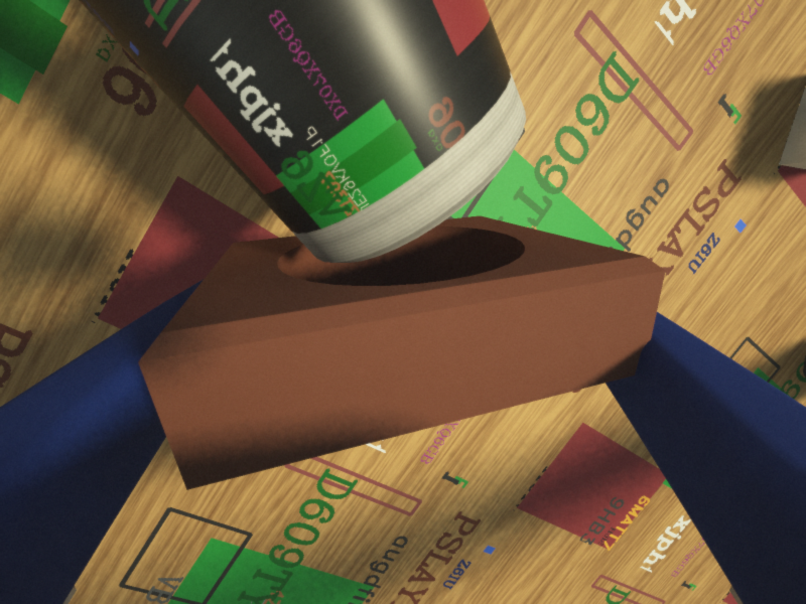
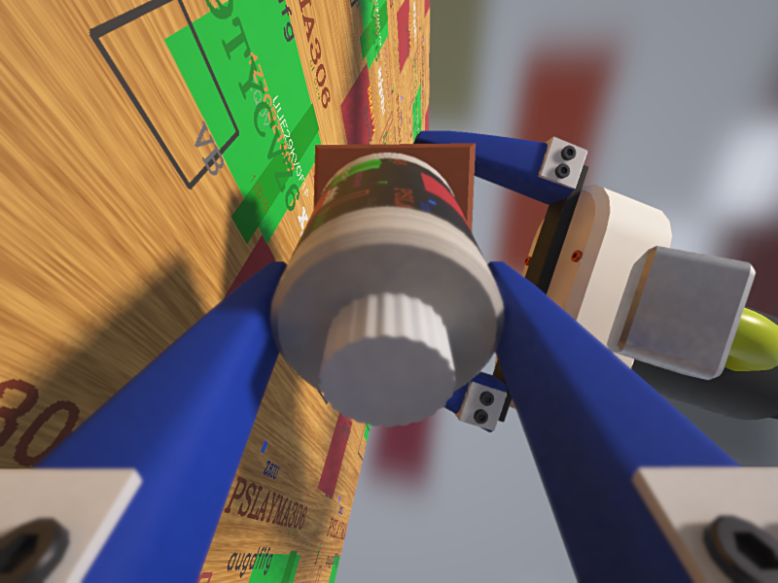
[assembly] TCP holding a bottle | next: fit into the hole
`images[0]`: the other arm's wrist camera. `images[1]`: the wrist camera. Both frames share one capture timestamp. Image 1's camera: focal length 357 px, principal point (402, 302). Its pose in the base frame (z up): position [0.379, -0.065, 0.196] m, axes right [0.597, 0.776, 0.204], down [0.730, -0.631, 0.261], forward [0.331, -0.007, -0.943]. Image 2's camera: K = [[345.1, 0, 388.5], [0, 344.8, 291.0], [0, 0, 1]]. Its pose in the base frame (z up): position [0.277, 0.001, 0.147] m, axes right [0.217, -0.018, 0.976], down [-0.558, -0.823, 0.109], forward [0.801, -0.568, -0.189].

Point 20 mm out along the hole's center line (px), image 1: (393, 147)
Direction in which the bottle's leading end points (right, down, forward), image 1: [0.53, 0.66, 0.53]
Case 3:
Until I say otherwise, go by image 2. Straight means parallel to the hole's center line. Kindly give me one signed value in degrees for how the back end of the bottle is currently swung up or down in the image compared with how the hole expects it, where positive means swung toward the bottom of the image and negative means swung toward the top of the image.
+33°
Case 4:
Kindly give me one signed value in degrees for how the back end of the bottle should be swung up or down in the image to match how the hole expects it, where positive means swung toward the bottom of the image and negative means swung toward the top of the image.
-33°
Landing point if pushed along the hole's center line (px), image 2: (390, 229)
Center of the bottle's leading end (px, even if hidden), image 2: (387, 224)
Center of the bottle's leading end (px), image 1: (411, 186)
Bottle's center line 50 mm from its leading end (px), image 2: (387, 311)
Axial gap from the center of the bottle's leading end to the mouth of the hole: 13 mm
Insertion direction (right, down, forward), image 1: [0.06, 0.93, 0.36]
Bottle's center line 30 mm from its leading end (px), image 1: (315, 33)
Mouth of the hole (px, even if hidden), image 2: (390, 238)
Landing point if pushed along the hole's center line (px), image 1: (414, 245)
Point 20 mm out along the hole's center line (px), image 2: (384, 230)
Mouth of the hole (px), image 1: (400, 247)
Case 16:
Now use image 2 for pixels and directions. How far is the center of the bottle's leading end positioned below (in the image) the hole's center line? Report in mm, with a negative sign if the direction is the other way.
-3
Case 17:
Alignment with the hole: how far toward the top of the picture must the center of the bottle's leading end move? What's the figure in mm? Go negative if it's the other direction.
-3
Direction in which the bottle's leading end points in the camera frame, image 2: [0.00, -0.57, 0.82]
